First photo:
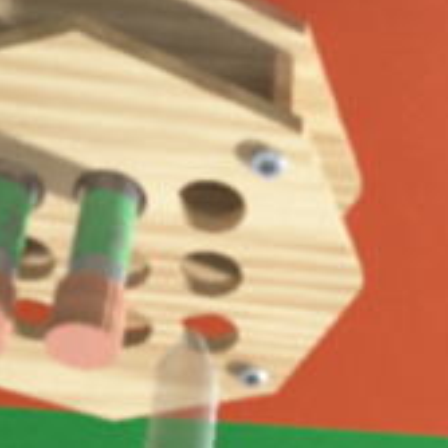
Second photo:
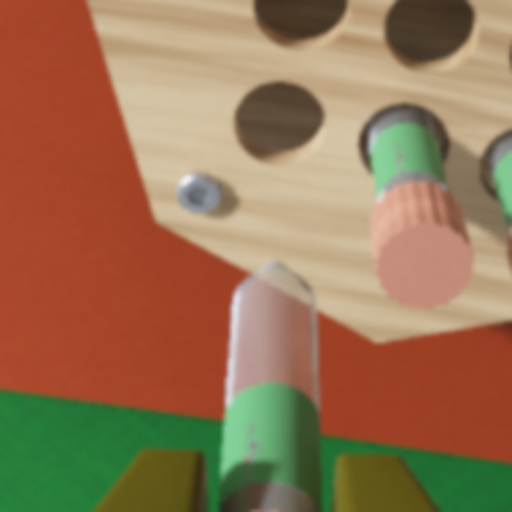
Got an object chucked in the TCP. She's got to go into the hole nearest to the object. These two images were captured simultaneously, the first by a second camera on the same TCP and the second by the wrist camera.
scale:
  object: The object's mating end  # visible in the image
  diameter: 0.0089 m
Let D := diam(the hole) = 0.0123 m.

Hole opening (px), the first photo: (210, 206)
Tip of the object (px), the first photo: (191, 332)
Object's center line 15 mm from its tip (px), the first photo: (182, 413)
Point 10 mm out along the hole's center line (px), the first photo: (206, 248)
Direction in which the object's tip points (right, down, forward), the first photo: [-0.03, -0.81, 0.59]
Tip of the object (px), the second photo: (276, 268)
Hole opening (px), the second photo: (279, 123)
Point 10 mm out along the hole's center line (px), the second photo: (279, 155)
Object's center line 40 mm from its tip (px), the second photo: (270, 495)
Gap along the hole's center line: 31.8 mm
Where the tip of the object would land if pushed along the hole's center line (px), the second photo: (278, 151)
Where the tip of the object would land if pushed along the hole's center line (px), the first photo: (207, 188)
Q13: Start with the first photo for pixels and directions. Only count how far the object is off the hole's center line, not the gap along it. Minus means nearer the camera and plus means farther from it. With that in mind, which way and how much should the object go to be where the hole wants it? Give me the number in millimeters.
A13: +4.0 mm
